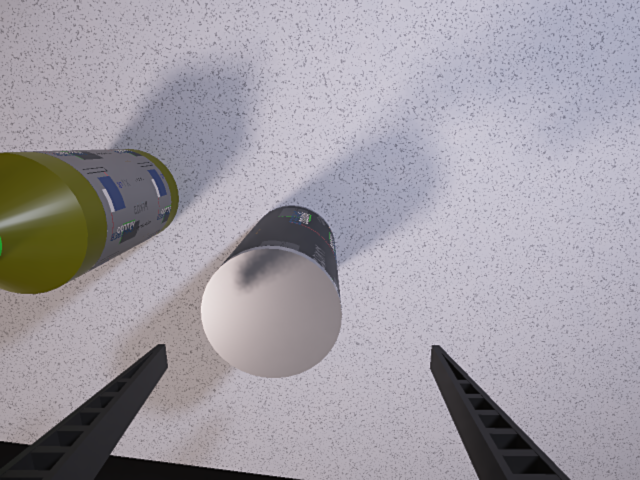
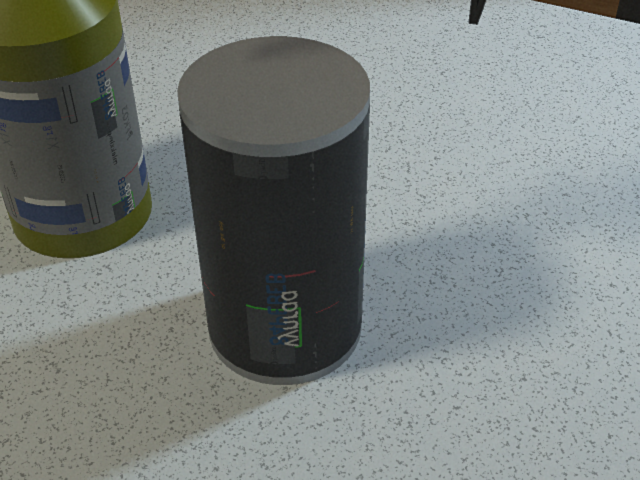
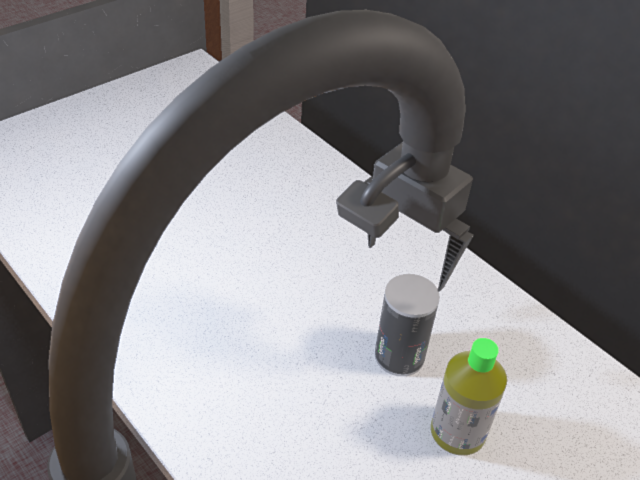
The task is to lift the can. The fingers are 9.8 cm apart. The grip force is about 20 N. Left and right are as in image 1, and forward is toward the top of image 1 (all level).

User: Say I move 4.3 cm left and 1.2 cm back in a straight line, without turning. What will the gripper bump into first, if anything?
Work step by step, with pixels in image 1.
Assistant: Path of the gripper's tip: [298, 356] to [184, 383]
Height above the table: 15.9 cm to 15.9 cm
Nothing is in the way.
Answer: Nothing
